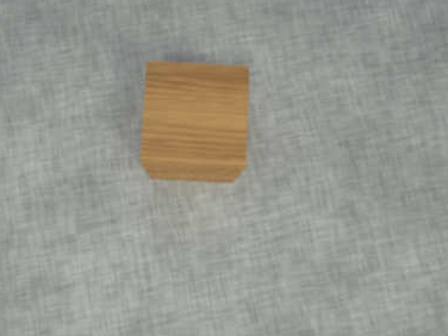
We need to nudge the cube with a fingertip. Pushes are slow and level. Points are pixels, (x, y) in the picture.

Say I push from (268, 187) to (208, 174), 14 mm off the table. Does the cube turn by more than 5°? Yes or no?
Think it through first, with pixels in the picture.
In the picture, it goes mostly left.
The center of mass is at (194, 128). Projected to the push's height, it's at (193, 135).
The push's line passes below the center of mass.
Pushing left, below the center of mass, turns it clockwise.
Answer: Yes
